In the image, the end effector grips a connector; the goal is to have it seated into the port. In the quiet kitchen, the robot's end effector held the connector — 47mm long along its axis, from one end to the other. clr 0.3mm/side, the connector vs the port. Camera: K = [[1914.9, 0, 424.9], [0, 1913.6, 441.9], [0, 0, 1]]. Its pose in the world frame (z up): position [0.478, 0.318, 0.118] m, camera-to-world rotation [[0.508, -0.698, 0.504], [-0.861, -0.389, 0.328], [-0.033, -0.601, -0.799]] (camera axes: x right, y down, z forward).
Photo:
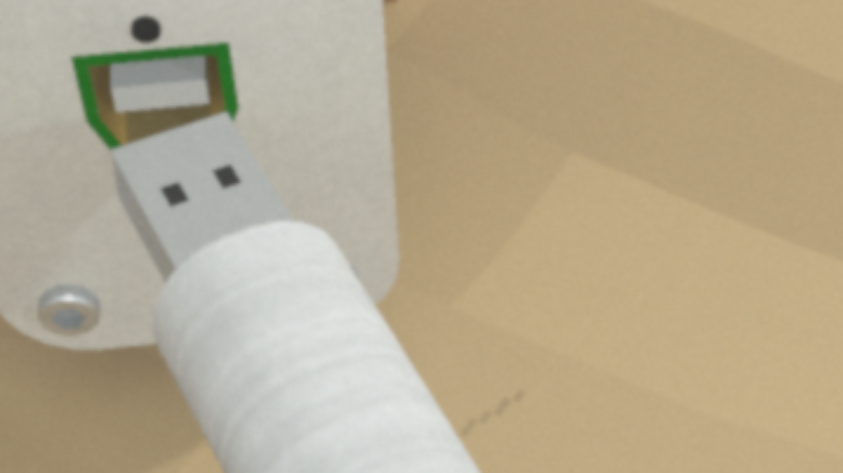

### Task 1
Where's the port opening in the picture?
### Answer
(160, 103)
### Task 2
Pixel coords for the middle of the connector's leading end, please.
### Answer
(173, 169)
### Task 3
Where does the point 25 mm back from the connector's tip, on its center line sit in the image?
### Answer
(330, 441)
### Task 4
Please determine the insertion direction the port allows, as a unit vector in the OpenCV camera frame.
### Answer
[-0.10, -0.79, 0.60]
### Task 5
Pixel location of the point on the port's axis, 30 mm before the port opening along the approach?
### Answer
(168, 454)
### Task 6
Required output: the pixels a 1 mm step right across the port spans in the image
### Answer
14.8
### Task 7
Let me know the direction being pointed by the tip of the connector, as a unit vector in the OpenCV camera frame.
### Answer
[-0.44, -0.72, 0.54]
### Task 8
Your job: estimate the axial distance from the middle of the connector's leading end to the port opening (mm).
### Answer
7.0 mm
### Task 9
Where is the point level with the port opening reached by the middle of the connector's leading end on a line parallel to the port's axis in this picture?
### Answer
(171, 96)
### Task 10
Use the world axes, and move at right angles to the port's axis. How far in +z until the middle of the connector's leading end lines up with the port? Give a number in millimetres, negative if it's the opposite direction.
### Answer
-0.6
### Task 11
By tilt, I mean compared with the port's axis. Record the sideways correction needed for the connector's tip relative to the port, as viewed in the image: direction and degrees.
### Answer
Right, 21°
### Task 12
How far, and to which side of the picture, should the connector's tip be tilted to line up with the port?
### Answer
21° to the right
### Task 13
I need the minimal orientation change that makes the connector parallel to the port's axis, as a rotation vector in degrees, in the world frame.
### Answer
[0, 1, -21]
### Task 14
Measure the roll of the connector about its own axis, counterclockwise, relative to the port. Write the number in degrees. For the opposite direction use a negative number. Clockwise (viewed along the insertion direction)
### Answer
-2
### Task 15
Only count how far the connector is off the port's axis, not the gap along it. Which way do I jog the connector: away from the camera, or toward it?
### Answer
away
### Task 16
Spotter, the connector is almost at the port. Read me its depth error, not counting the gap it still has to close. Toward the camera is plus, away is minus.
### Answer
+0.7 mm
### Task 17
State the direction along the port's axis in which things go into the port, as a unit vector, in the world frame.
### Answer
[0.81, 0.59, 0.00]
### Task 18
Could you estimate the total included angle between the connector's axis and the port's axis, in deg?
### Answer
21°
